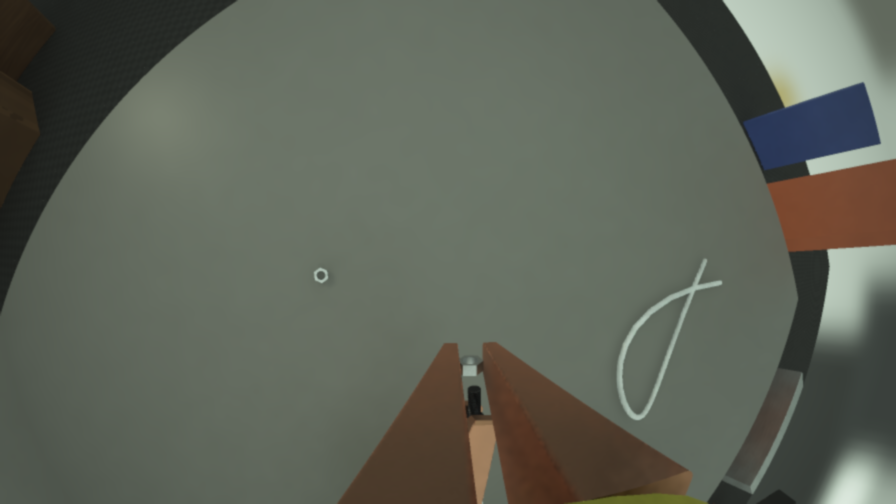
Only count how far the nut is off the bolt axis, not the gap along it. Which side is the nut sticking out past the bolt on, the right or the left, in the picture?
left

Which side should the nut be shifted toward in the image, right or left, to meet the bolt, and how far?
Right, 1.4 mm
